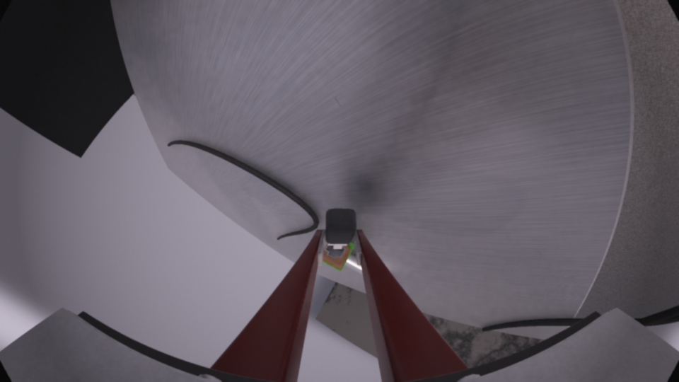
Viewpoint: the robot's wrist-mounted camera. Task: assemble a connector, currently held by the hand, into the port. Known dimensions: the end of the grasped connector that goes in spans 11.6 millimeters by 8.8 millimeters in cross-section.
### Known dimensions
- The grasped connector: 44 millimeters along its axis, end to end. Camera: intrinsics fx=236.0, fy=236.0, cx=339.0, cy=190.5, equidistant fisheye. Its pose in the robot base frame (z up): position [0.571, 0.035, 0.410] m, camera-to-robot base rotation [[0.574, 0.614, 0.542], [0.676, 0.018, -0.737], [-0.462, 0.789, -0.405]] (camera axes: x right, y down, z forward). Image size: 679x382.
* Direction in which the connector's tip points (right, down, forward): [-0.05, 0.45, 0.89]

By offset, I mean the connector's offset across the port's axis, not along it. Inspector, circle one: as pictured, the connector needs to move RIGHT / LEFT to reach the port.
Left

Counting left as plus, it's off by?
-1.9 mm
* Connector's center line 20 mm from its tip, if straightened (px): [337, 231]
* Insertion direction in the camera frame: [0.00, 0.46, 0.89]

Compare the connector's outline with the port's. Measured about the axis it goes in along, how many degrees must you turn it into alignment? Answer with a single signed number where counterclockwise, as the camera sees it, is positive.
-28 degrees

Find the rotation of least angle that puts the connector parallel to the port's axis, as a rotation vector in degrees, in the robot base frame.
[1, 1, 3]

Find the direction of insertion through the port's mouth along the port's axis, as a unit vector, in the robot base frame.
[0.76, -0.65, 0.00]

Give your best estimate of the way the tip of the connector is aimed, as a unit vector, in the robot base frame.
[0.73, -0.68, 0.02]
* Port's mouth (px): [335, 249]

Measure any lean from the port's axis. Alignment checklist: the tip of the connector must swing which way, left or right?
right

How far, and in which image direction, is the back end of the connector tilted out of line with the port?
3° to the right
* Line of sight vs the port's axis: 13°
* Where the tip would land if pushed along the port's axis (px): [337, 249]

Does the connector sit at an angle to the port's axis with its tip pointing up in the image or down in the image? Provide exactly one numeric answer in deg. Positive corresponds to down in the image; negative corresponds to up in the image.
0
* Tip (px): [337, 240]
